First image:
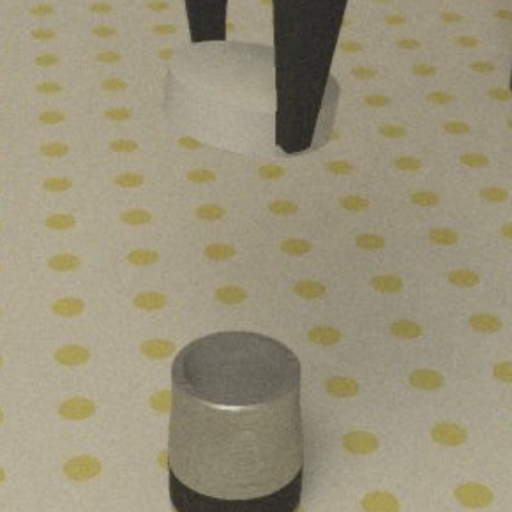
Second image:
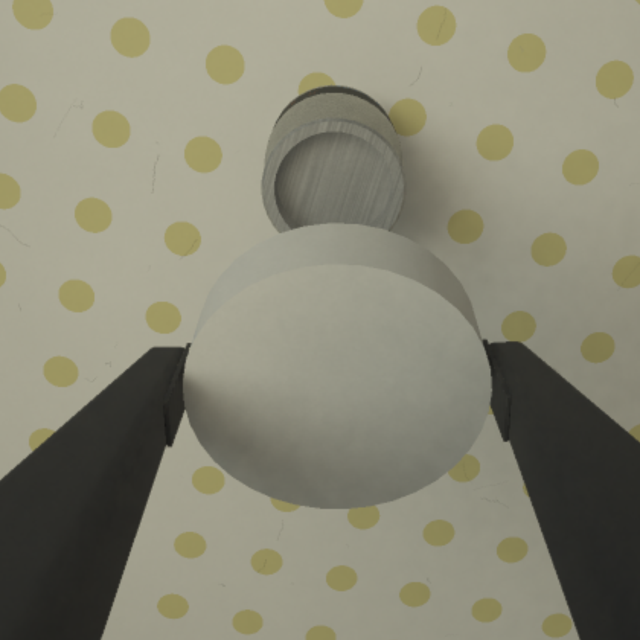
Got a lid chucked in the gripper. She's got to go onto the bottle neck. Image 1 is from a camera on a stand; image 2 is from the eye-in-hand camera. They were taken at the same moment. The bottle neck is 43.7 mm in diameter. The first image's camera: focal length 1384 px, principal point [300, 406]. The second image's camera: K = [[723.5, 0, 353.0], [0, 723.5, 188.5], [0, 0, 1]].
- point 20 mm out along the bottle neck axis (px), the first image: [236, 318]
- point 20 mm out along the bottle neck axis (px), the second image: [333, 210]
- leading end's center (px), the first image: [247, 118]
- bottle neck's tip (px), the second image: [333, 190]
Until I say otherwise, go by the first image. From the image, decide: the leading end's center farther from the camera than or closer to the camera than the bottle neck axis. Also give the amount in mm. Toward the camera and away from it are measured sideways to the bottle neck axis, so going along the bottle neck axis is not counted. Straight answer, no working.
farther, 2 mm
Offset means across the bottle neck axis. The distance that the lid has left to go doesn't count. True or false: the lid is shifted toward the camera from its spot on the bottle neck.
False
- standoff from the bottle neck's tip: 90 mm
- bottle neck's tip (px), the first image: [236, 367]
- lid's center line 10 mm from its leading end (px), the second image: [337, 382]
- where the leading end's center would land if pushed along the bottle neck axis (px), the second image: [336, 201]
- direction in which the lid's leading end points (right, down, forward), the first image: [-0.17, 0.80, 0.57]
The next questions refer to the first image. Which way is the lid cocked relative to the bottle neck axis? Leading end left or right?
left
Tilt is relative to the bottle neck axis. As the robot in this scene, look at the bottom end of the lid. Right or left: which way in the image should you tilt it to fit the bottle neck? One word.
right
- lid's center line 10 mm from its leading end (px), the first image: [253, 87]
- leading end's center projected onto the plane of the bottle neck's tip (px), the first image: [245, 363]
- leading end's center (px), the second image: [338, 346]
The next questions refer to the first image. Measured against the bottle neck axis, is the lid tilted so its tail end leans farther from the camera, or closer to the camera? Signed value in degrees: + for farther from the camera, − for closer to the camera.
3
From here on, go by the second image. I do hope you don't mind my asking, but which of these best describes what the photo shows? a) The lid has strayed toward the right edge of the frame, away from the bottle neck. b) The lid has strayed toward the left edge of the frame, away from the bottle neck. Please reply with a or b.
a
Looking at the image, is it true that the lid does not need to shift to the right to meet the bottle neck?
Yes
